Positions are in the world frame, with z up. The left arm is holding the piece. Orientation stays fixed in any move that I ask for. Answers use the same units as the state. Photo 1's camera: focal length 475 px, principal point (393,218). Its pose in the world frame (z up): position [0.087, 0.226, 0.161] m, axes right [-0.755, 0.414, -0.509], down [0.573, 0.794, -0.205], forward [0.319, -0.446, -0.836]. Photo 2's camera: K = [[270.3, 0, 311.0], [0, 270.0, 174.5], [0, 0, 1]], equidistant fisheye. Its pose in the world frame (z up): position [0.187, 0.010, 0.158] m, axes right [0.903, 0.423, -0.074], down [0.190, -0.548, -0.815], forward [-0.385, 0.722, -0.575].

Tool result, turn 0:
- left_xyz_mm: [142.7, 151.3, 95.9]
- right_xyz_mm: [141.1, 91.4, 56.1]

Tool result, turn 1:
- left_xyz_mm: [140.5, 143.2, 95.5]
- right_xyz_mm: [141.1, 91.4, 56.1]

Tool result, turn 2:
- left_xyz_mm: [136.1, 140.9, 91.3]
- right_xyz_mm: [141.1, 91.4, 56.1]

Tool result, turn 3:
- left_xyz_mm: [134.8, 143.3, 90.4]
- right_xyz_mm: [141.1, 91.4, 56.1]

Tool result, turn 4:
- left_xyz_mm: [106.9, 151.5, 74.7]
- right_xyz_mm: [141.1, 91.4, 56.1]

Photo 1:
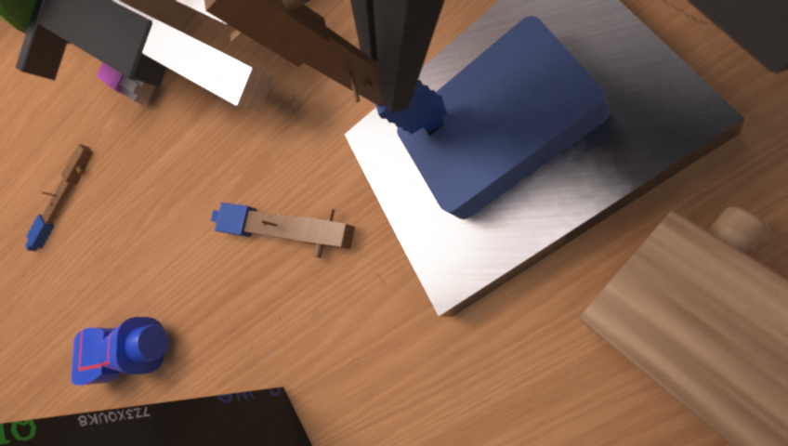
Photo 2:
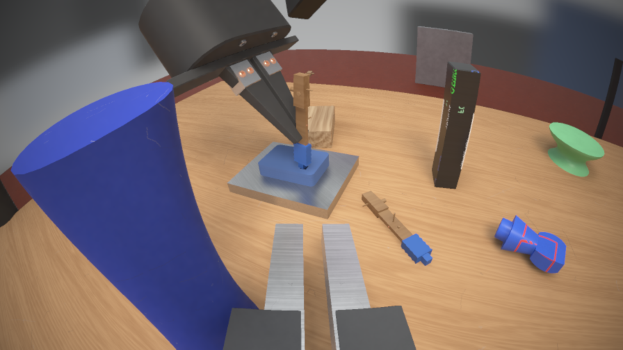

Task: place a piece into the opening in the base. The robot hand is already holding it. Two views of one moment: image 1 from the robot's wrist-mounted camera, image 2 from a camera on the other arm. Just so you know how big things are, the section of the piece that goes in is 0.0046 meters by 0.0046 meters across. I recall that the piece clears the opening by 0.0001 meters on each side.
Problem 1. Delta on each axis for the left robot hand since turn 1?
[-33.6, 8.3, -20.8]
